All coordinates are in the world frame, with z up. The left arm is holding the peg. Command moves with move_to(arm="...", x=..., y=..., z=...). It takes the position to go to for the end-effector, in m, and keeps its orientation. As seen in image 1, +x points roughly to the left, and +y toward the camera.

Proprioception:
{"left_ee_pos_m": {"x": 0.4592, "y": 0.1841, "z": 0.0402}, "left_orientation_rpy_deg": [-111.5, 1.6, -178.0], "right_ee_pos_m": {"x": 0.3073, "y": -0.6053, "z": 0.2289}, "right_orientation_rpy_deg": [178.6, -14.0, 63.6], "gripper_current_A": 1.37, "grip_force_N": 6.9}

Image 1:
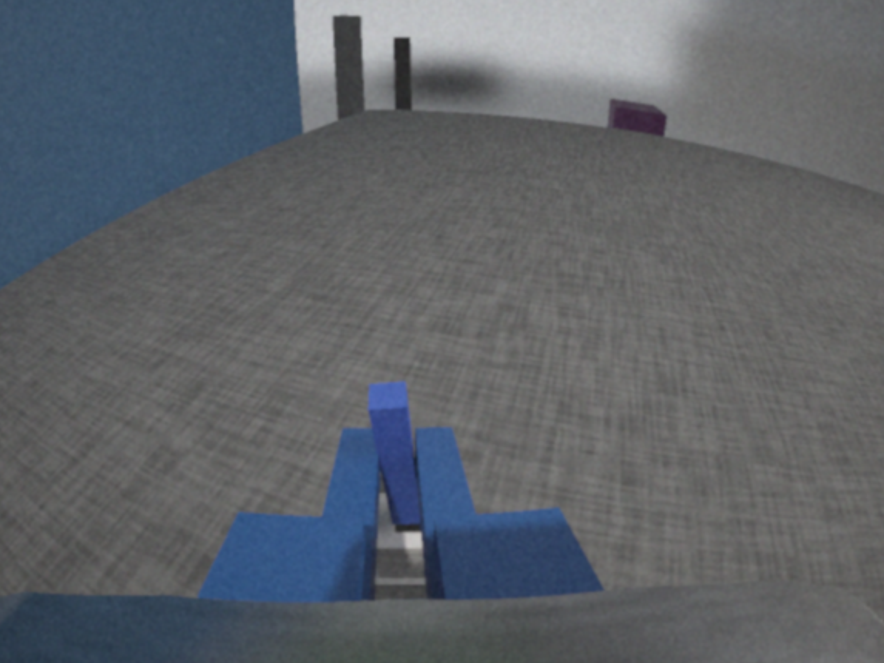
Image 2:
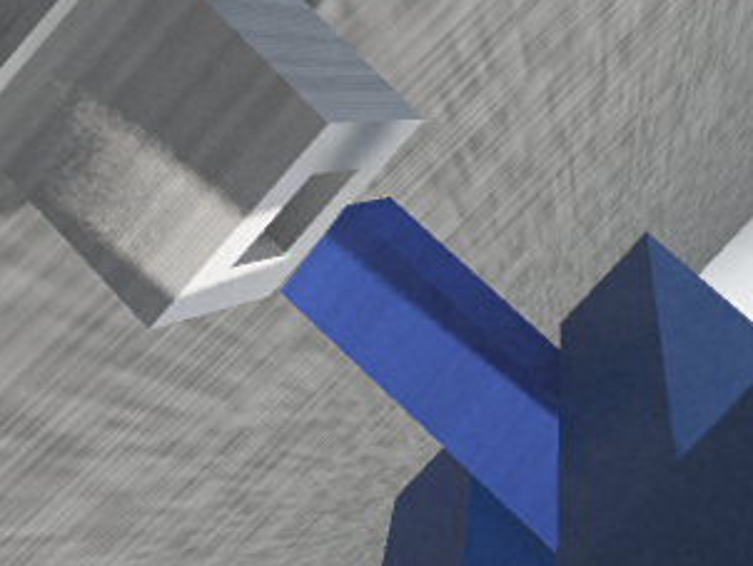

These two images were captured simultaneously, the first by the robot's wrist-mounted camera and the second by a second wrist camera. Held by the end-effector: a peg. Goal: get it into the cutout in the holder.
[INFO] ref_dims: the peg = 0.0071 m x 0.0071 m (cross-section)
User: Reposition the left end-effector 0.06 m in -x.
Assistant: move_to(arm="left", x=0.3992, y=0.1841, z=0.0402)
